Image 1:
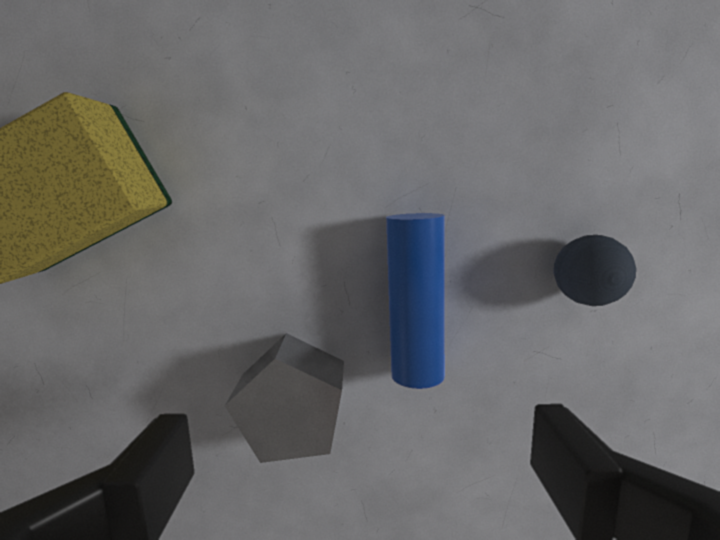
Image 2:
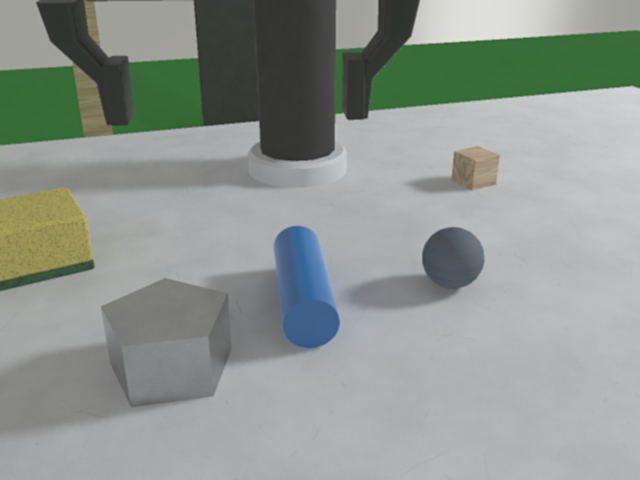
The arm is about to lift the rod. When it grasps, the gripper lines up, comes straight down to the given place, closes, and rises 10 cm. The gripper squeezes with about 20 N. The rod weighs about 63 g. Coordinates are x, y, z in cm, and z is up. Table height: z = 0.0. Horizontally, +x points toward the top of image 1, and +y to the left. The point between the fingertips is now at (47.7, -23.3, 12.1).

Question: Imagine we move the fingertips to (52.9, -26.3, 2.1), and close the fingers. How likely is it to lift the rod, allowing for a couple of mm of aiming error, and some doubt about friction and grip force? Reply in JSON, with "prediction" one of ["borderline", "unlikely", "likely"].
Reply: {"prediction": "borderline"}

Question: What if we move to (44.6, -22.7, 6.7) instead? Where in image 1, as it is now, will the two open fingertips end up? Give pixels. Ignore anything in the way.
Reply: (229, 428) and (462, 422)

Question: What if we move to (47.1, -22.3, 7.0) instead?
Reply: (215, 380) and (459, 374)

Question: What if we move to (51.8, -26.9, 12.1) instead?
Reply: (302, 318) and (667, 309)

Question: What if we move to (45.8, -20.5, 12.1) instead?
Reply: (109, 495) and (439, 487)

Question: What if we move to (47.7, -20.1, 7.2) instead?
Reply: (162, 371) and (410, 365)

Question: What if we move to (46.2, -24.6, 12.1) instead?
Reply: (236, 483) and (567, 474)
